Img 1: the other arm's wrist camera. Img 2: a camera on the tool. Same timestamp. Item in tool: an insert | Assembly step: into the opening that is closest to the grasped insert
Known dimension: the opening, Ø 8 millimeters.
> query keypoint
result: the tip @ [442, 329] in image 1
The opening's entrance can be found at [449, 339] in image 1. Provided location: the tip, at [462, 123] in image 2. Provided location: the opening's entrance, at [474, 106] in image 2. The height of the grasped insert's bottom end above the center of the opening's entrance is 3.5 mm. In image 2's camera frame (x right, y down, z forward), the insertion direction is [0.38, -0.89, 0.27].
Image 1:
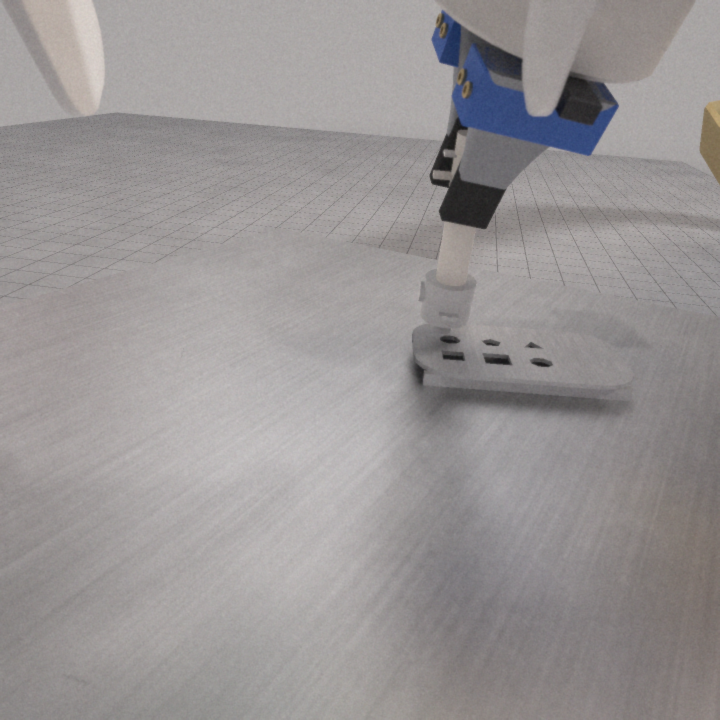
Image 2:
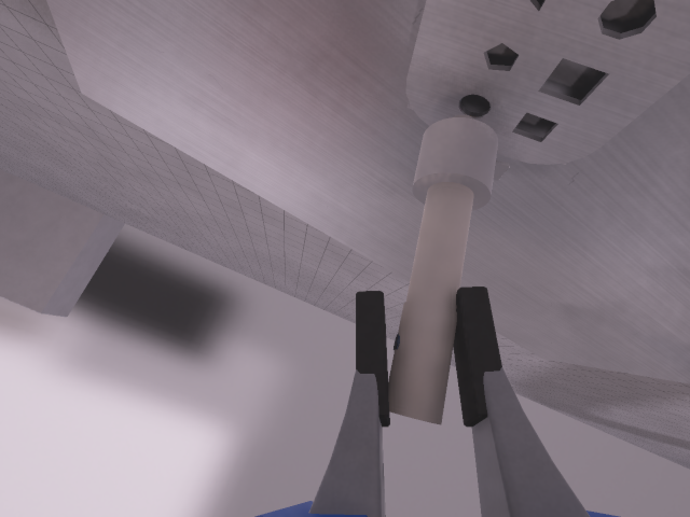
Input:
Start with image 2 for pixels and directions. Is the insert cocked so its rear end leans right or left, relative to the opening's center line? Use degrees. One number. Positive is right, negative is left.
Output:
9
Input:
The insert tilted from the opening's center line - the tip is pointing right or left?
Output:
Left
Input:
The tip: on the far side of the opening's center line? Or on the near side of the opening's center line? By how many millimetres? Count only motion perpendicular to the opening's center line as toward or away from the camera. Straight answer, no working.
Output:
3 mm to the far side
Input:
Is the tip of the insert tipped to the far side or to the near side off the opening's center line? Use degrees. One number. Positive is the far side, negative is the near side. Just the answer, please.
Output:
1
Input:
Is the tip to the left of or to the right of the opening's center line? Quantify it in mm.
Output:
1 mm left
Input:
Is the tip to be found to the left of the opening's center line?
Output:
Yes
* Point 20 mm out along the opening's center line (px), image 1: [456, 291]
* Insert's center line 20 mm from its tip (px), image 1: [450, 284]
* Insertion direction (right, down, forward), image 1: [-0.07, 0.92, 0.40]
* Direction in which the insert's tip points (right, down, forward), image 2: [0.23, -0.92, 0.30]
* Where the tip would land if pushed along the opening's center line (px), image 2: [466, 113]
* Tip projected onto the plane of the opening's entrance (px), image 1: [441, 337]
